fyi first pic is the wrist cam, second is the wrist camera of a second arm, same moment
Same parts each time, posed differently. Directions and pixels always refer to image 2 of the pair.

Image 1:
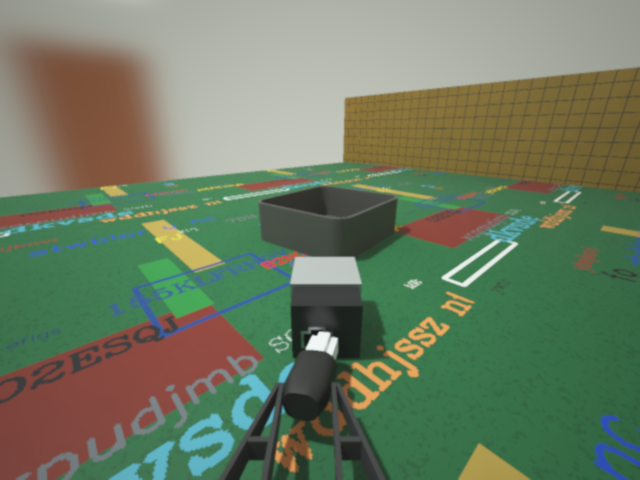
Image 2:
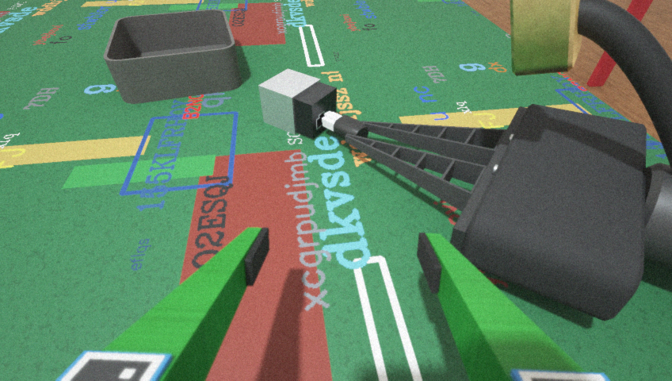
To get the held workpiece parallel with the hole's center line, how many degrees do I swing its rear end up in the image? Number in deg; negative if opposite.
+4

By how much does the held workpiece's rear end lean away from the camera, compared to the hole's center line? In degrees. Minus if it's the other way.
-15

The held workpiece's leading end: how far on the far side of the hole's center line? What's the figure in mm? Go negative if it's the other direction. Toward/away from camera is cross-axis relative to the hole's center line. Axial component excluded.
+2.6

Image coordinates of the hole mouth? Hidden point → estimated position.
(321, 120)

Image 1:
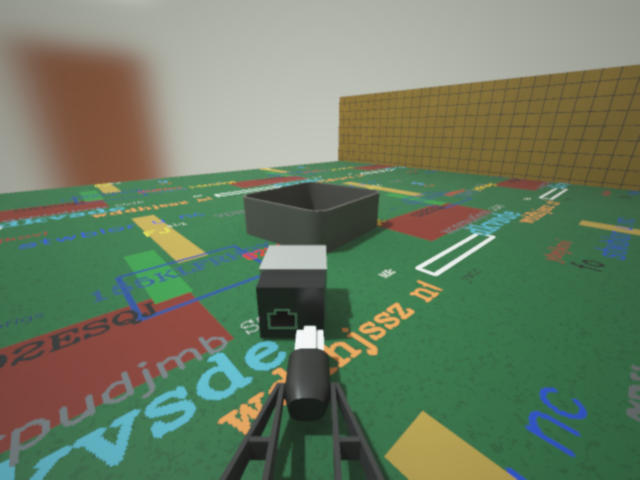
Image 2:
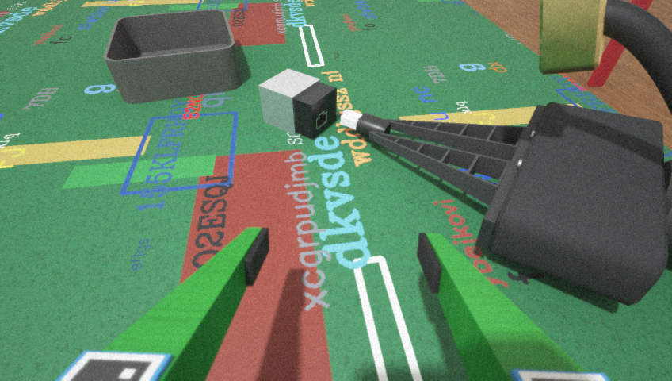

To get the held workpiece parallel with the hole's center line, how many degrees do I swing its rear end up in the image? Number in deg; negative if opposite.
0

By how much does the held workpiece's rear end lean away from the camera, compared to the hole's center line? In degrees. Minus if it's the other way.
0

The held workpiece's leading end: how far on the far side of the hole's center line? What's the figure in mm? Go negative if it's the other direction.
+10.9

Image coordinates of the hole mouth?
(321, 120)

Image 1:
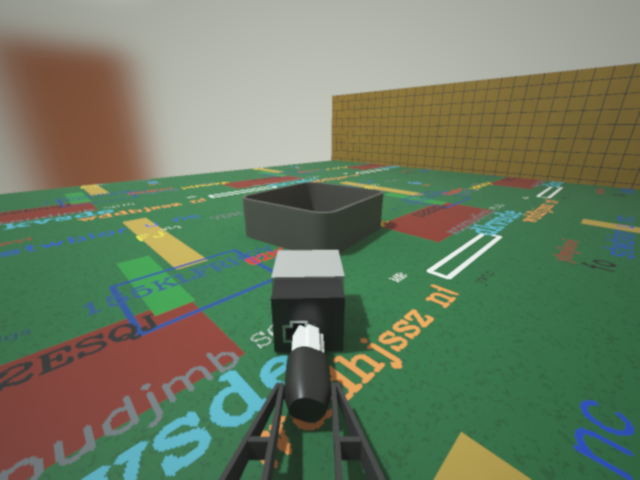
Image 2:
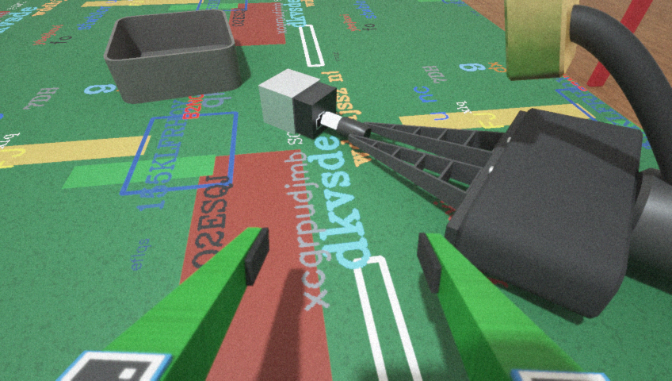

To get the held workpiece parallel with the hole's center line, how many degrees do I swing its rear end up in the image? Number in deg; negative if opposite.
+1

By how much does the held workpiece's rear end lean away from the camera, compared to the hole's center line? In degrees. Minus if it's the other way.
+1

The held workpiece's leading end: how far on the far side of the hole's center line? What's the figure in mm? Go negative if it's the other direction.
+3.4

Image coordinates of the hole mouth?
(321, 120)

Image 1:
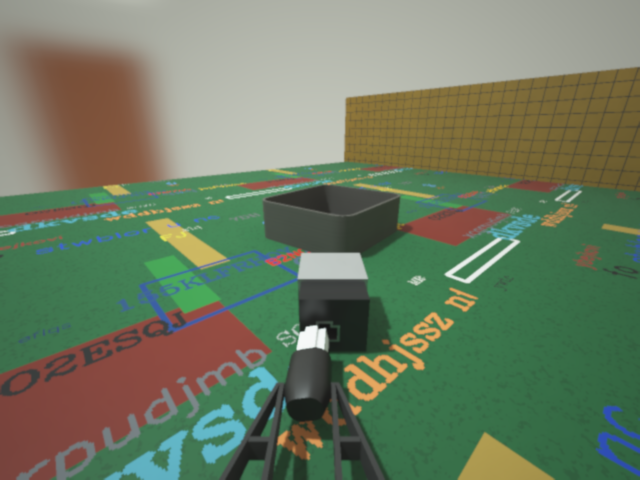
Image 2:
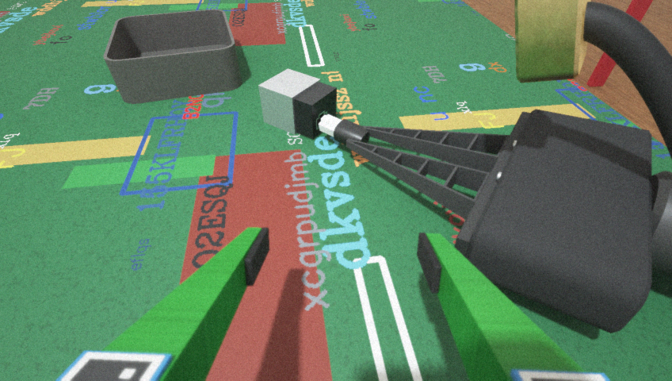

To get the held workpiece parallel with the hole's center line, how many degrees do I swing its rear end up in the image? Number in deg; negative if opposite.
+2

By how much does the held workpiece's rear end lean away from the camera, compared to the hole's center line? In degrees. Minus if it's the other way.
-3

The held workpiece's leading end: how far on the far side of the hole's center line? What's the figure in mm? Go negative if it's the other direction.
-5.2

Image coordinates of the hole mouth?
(321, 120)

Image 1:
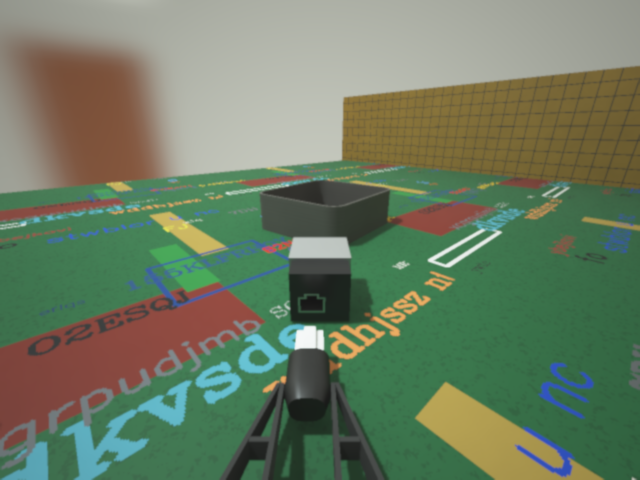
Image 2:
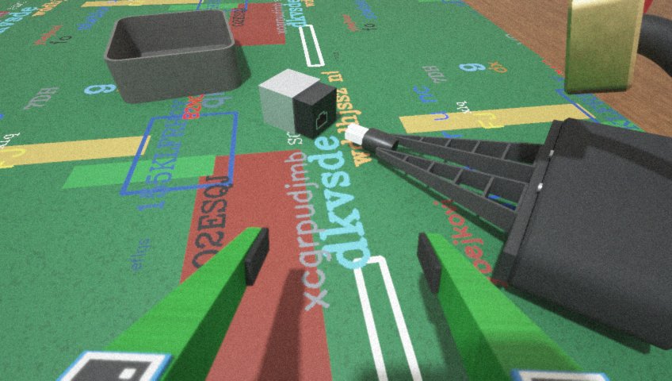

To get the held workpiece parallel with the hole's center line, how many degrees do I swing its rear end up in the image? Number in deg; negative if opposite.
0

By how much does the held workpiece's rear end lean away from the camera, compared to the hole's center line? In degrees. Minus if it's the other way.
0

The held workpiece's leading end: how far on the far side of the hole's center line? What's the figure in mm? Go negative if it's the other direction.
0.0

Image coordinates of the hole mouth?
(321, 120)

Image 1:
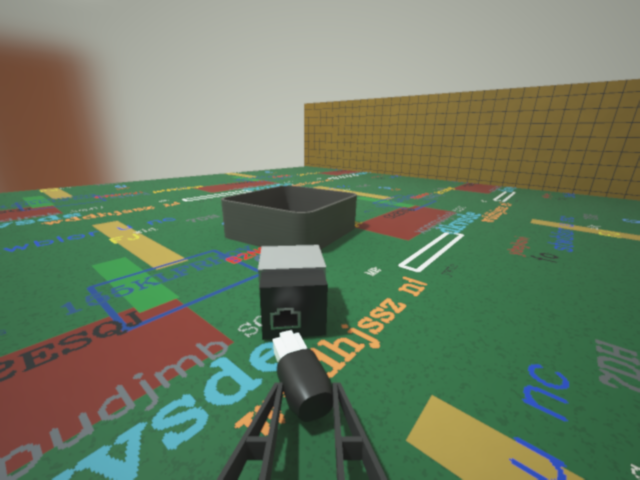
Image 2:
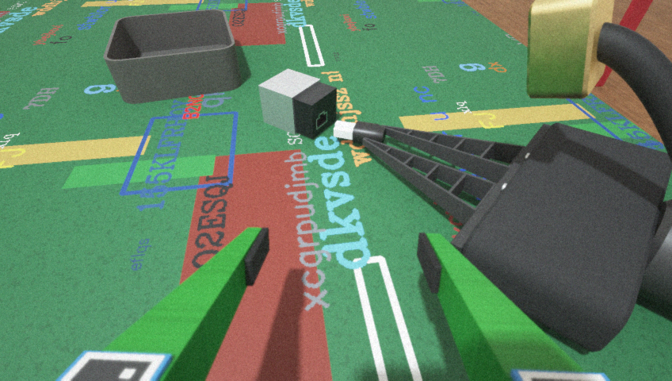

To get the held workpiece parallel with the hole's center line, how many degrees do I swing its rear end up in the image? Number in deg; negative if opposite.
-11

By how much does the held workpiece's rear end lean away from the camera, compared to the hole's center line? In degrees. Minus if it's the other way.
+10

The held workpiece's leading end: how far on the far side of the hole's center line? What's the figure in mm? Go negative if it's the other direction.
+1.4

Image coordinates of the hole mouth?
(321, 120)
